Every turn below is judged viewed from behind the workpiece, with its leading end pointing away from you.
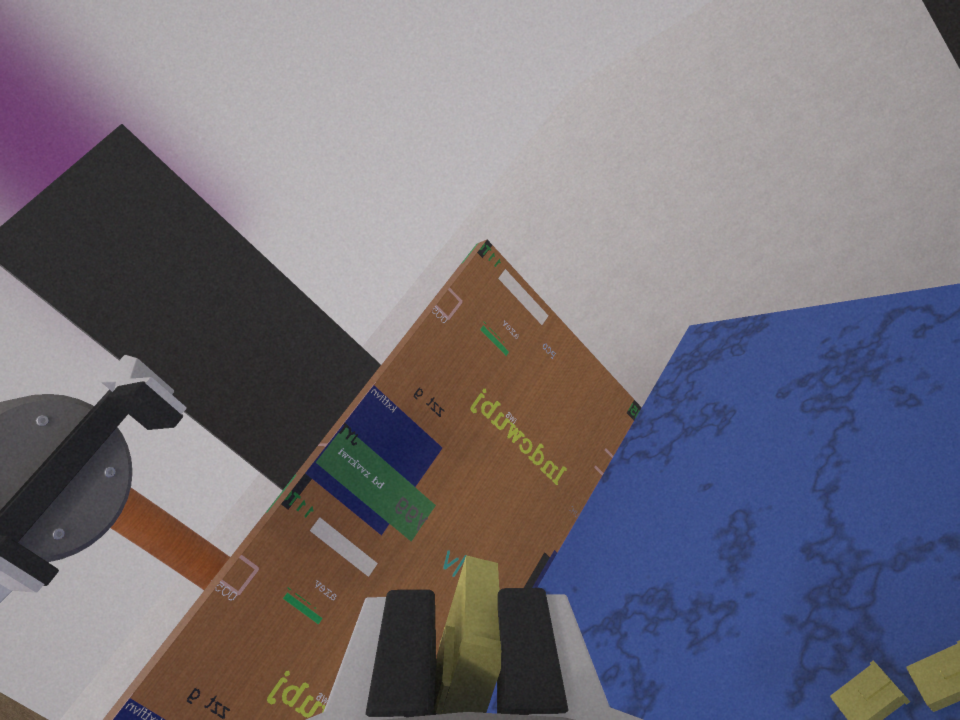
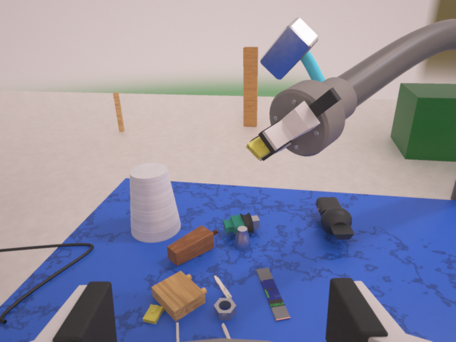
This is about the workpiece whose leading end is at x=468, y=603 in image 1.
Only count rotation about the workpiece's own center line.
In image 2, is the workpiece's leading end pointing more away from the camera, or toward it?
Toward
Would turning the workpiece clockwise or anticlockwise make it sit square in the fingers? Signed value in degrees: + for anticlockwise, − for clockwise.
15.5
